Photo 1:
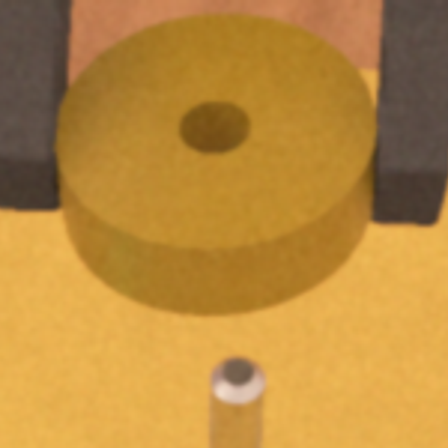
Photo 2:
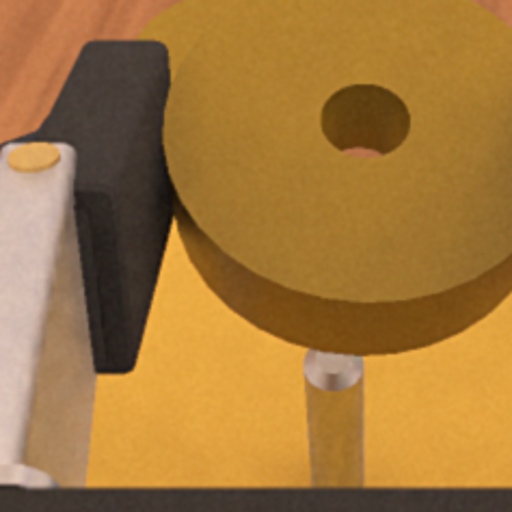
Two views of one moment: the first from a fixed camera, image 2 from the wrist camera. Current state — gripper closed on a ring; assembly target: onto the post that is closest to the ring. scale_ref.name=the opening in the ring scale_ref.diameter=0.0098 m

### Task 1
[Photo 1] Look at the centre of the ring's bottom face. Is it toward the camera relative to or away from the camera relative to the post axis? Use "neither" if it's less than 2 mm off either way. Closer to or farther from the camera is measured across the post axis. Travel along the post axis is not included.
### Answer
neither

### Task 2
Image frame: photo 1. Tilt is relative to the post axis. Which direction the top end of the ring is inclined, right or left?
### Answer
It is inclined to the left.

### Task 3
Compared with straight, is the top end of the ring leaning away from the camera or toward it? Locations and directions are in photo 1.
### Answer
Away
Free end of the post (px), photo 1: (238, 372)
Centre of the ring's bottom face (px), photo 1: (217, 199)
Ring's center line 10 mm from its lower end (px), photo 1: (215, 143)
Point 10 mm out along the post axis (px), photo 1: (239, 332)
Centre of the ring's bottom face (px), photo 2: (359, 183)
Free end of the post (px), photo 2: (333, 357)
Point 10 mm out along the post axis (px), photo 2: (332, 318)
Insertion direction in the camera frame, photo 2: [0.00, 0.69, 0.72]
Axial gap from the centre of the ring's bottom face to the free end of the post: 39.2 mm
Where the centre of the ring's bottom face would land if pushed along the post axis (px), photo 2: (360, 359)
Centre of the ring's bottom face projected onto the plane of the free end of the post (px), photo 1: (213, 370)

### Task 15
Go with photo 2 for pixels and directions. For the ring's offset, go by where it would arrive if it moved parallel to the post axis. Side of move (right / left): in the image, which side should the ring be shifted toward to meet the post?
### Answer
Left

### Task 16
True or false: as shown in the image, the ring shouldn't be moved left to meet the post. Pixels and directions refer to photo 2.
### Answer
False
